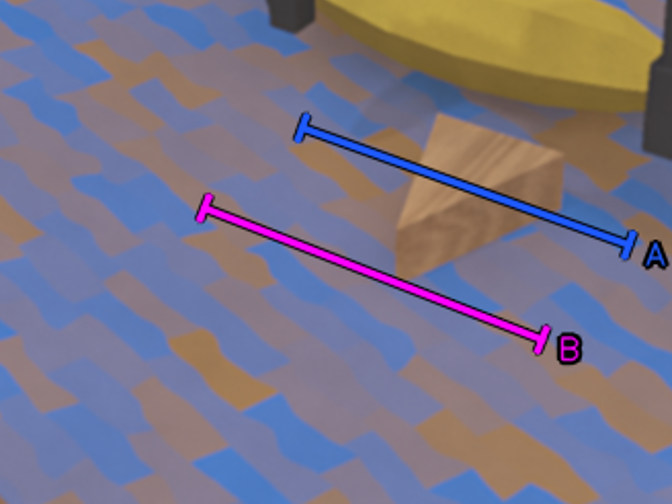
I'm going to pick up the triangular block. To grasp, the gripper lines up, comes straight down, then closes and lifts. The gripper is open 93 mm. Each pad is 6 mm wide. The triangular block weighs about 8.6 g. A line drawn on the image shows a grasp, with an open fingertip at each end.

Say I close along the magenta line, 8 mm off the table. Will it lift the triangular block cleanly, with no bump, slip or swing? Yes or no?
No
